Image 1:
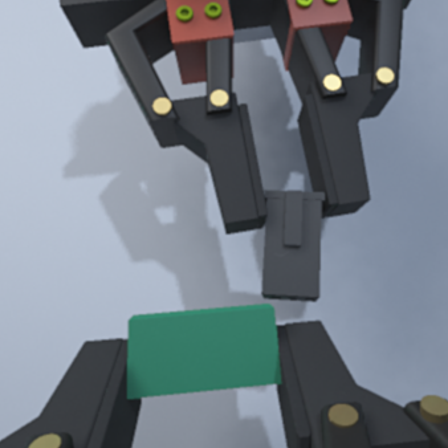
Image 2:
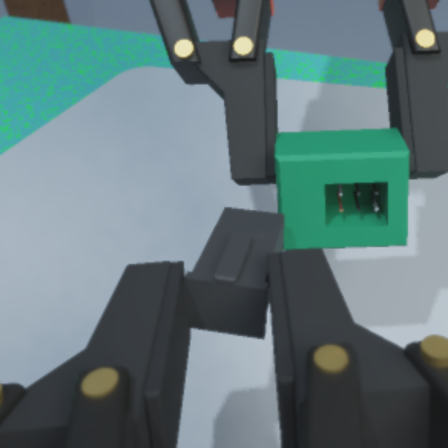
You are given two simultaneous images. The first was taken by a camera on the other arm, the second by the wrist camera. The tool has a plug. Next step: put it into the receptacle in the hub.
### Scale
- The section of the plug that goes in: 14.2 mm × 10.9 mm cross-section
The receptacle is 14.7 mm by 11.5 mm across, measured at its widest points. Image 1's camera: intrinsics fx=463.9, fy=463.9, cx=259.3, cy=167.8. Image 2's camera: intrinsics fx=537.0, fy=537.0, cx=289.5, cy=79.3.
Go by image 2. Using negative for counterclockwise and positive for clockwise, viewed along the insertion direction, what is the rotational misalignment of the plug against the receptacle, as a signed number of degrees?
+5°
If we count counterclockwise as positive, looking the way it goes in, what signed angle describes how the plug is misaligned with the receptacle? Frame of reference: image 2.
-5°
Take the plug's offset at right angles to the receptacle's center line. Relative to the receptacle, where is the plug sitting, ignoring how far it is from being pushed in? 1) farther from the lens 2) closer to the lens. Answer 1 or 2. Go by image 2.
1
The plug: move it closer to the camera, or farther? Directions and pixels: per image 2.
Closer
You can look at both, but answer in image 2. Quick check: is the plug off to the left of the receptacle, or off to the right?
It's off to the left.
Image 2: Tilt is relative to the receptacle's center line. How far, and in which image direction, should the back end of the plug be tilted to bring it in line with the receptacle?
8° to the right
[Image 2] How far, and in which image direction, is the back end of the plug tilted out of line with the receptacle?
8° to the left
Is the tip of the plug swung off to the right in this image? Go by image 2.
Yes.
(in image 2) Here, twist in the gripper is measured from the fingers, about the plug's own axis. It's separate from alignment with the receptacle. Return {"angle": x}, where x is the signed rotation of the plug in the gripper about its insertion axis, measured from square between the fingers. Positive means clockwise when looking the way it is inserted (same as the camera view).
{"angle": 5}
